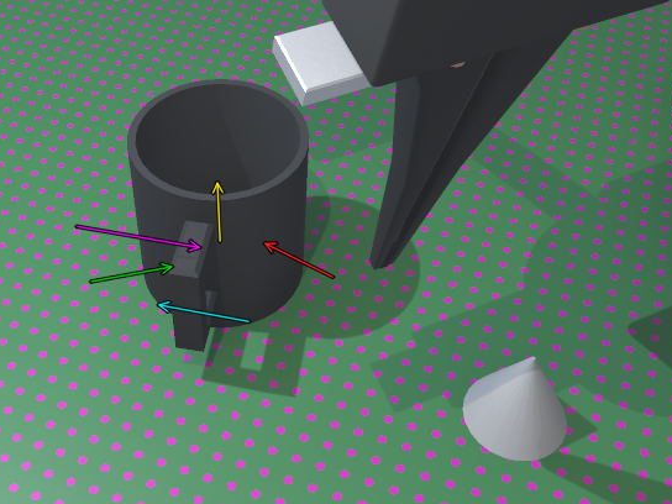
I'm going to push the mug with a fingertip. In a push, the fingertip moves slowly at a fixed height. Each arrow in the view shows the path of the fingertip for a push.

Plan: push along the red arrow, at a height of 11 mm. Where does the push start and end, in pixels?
From (333, 277) to (265, 243)

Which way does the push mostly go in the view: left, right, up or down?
left

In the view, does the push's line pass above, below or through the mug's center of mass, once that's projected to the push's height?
Above it

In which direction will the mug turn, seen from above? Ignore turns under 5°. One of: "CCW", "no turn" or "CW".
CCW
